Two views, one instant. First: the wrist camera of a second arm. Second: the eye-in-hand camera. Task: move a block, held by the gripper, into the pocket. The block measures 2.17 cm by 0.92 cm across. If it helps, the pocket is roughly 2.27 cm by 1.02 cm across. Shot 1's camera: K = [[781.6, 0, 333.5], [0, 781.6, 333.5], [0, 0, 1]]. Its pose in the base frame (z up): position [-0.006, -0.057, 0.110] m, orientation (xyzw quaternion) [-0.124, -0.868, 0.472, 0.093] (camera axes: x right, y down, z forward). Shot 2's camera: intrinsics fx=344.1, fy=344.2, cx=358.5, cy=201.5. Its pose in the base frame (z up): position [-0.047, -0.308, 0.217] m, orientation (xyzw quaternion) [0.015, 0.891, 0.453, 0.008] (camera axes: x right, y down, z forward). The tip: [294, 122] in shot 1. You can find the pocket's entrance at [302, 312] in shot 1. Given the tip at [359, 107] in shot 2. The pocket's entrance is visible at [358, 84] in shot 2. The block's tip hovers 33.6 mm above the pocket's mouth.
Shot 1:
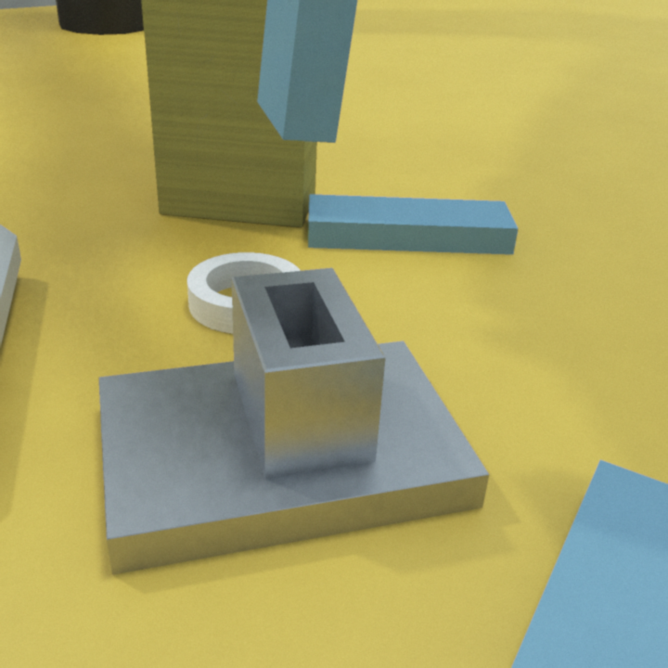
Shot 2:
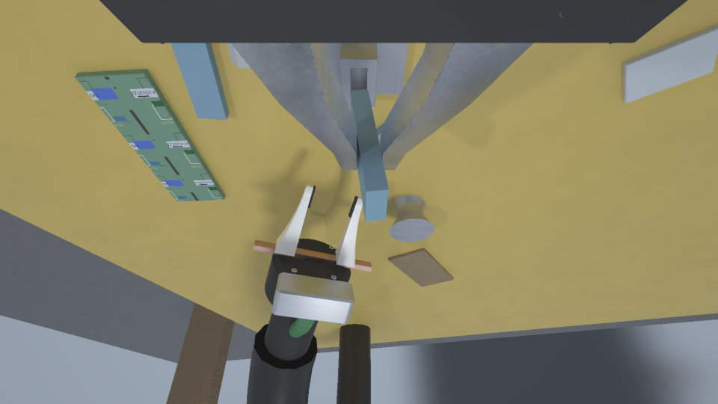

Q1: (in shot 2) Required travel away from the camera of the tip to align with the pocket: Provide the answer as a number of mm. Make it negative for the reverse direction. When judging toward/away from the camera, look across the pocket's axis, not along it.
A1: +9.9
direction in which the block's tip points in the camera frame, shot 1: [-0.15, 0.85, 0.50]
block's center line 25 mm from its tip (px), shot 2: [364, 139]
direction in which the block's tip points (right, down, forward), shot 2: [-0.11, -0.80, 0.59]
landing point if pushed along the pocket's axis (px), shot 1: [291, 287]
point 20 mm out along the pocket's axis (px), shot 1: [305, 215]
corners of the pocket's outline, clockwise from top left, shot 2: [350, 68], [367, 68], [366, 100], [350, 100]
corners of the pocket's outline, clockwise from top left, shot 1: [264, 286], [313, 282], [345, 341], [290, 348]

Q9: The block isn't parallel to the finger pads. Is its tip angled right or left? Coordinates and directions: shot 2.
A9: left
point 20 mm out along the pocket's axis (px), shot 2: [358, 105]
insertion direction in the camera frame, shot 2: [0.00, -0.81, 0.59]

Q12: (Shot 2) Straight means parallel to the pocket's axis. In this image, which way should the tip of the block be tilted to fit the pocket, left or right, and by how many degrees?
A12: Right, 6 degrees

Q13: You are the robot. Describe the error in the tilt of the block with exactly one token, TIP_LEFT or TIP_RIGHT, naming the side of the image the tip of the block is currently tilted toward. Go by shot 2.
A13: TIP_LEFT
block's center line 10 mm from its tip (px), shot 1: [301, 64]

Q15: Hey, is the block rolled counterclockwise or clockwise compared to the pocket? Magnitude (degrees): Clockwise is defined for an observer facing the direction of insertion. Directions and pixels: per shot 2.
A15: 0 degrees
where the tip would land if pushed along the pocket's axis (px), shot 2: [359, 70]

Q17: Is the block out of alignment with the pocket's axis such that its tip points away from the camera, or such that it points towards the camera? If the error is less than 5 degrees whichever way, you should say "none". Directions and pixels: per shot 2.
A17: none

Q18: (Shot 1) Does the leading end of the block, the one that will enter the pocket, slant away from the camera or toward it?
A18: toward

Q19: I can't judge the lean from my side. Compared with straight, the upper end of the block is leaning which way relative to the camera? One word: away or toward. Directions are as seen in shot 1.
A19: away
